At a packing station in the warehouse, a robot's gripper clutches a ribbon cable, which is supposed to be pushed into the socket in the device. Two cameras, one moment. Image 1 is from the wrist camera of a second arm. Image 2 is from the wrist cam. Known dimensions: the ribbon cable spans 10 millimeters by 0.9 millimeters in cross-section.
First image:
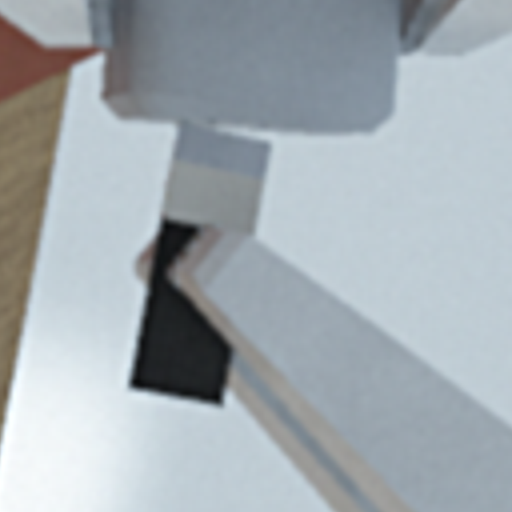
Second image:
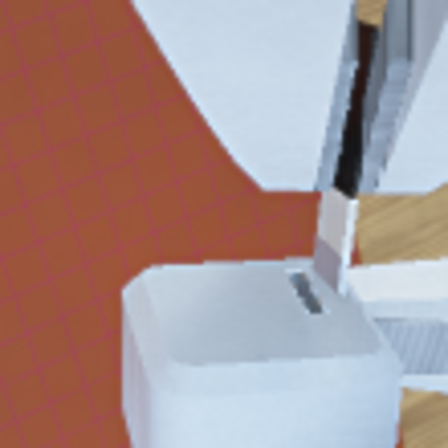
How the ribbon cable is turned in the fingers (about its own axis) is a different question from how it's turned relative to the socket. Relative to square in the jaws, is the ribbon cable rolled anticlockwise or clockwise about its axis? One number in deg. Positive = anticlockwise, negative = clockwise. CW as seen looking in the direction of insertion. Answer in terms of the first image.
14
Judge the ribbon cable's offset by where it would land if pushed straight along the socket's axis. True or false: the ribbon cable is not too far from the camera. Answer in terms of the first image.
True
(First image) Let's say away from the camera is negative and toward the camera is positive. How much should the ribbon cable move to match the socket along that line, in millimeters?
-2.4 mm
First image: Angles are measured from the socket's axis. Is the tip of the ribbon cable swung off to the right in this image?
Yes.
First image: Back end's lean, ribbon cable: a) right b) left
b
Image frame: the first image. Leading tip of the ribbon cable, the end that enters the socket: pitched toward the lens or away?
Away
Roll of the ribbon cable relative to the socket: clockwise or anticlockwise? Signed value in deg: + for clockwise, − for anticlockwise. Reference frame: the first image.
-1
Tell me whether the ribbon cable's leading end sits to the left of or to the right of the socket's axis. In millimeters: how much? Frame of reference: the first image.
right, 0.4 mm
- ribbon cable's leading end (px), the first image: (225, 132)
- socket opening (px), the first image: (222, 123)
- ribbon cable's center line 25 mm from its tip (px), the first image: (179, 372)
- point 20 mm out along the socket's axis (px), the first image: (209, 314)
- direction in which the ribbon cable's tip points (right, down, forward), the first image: [0.19, -0.97, 0.12]
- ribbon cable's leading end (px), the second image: (328, 281)
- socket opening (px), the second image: (306, 291)
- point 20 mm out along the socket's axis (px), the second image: (316, 111)
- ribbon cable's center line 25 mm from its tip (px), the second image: (358, 46)
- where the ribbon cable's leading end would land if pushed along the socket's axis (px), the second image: (327, 289)
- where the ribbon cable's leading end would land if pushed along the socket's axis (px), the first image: (226, 123)
